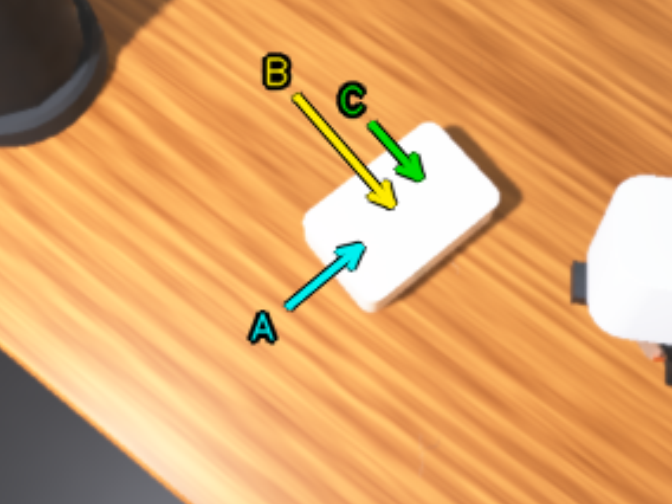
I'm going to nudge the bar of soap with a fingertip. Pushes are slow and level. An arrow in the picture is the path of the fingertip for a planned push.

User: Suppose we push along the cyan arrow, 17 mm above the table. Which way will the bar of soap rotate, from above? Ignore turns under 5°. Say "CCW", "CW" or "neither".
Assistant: neither
